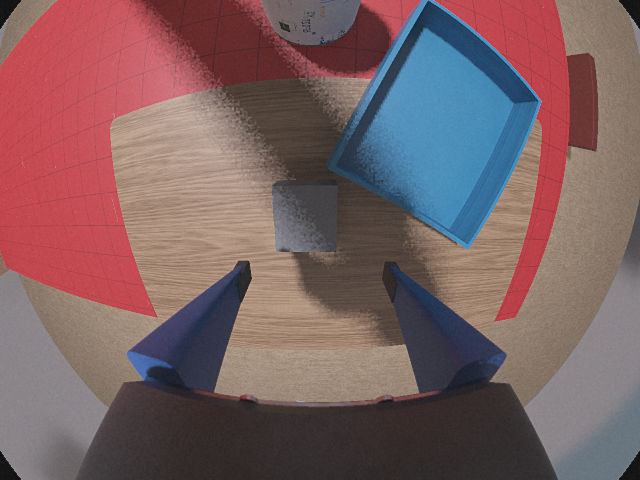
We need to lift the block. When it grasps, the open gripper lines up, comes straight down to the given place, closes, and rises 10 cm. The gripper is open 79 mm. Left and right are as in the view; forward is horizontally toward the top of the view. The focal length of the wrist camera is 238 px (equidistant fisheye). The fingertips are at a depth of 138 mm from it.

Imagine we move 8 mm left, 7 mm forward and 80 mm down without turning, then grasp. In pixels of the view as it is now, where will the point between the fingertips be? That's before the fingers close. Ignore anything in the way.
(307, 217)

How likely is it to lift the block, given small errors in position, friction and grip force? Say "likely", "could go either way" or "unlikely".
likely

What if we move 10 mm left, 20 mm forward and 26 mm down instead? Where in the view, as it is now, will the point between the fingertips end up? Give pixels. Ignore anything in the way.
(301, 224)

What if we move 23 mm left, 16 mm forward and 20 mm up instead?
(270, 264)

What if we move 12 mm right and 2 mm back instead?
(336, 273)

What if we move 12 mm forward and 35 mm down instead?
(317, 230)

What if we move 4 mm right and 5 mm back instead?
(324, 278)

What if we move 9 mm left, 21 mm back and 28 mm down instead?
(304, 276)

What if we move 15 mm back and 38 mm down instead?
(317, 262)

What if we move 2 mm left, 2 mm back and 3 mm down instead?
(313, 271)
